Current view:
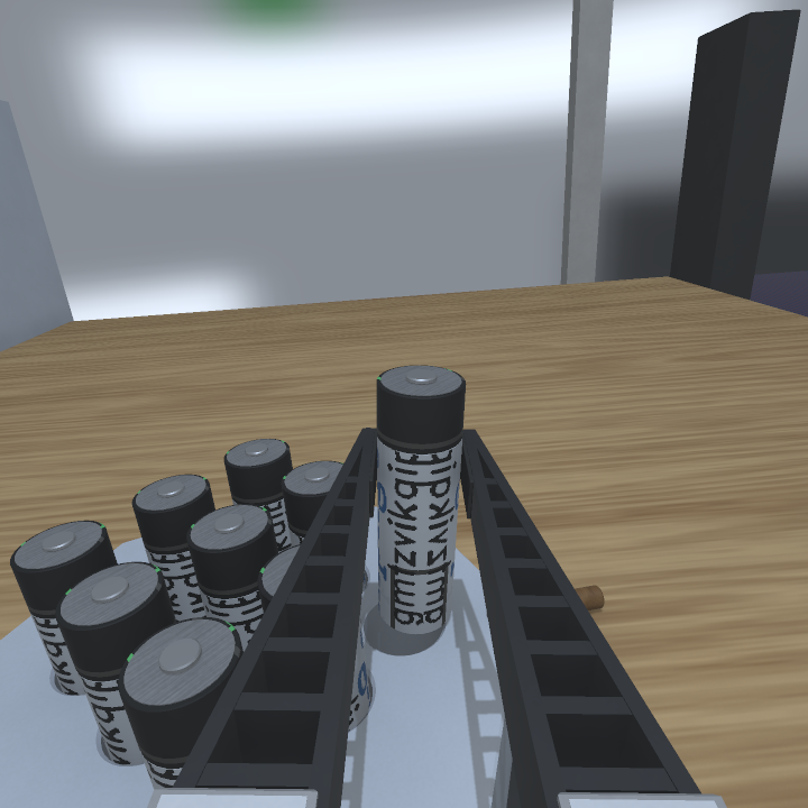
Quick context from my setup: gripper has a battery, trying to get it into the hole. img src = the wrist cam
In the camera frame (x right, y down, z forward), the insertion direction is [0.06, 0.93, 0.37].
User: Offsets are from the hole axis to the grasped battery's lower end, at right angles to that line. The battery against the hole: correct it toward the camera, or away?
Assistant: toward the camera
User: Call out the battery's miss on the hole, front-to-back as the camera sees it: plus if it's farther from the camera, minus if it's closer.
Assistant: +2.9 mm
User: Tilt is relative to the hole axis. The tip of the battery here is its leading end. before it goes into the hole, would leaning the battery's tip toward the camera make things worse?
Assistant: no
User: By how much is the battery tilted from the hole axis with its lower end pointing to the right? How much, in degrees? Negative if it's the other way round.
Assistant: -4
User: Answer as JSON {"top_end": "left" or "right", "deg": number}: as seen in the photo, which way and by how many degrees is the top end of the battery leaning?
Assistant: {"top_end": "right", "deg": 4}
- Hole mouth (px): (403, 621)
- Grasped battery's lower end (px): (414, 606)
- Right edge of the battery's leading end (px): (451, 605)
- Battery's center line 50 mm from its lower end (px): (419, 454)
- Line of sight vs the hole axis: 46°
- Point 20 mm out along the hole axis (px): (398, 563)
